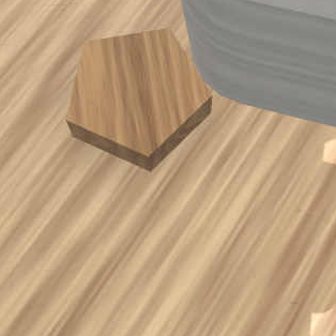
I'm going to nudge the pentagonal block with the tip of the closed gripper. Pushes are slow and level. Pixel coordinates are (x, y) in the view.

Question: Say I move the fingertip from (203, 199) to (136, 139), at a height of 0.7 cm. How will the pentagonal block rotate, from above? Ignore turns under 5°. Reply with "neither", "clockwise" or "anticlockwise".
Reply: clockwise
